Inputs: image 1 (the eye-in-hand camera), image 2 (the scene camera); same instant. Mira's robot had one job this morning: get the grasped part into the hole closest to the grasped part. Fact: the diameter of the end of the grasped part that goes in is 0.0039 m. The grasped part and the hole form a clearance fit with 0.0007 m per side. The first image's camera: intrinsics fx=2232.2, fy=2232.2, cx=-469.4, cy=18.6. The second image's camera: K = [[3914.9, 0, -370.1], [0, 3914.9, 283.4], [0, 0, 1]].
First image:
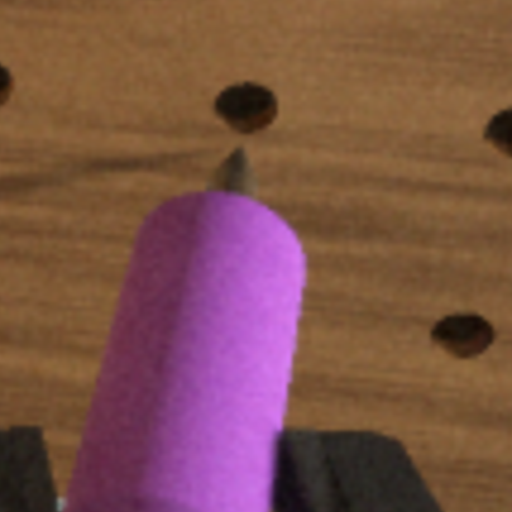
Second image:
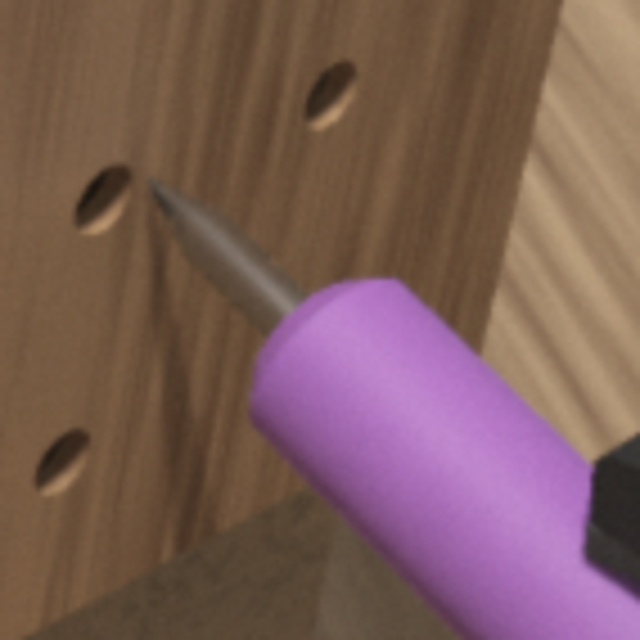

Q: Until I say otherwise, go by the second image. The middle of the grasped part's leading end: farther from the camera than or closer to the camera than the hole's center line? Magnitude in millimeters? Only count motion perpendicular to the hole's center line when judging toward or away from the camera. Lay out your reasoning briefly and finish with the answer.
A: The second image: tip at [148, 179], hole at [103, 199]
The first image: tip at [241, 147], hole at [245, 108]
Let g be the gap along the axis, d the offset away from the second image's camera, and s the offset downward in the second image
s ≈ -2.7 mm
In the second image it looks 1.6 mm out along the axis: 0.85 g + 0.53 d = 1.6
In the first image it looks -0.9 mm across the axis (right is positive): -0.84 d - 0.54 s = -0.9
Solving: g = 0.1 mm, d = 2.8 mm
Final answer: farther, 2.8 mm

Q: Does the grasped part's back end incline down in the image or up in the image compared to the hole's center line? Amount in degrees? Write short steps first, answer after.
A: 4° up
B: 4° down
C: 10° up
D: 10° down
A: Tip at [148, 179]
30 mm back along its center line: [467, 494]
If it were straight, that would be at [508, 415]
The difference has a component of 88.4 px down in the image
At about 16.78 px/mm, that's 88.4 / 16.78 = 5.3 mm
Its back end leans asin(5.3 / 30) = 10° that way, so its tip points up in the image
Final answer: D

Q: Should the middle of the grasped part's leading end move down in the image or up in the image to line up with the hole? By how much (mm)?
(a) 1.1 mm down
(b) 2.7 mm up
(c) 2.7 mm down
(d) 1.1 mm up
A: c

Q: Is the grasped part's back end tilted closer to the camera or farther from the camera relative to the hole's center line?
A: farther
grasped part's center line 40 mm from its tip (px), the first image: [179, 441]
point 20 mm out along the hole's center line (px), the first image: [269, 257]
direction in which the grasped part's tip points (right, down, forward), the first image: [0.36, -0.46, 0.81]
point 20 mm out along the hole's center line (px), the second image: [336, 355]
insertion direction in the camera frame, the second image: [-0.63, -0.48, 0.60]
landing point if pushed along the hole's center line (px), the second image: [146, 177]
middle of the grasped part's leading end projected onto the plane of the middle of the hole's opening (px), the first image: [240, 146]

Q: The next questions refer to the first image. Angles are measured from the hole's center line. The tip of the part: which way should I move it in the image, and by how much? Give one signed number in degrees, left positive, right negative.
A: 10°

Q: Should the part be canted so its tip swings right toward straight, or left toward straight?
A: Left
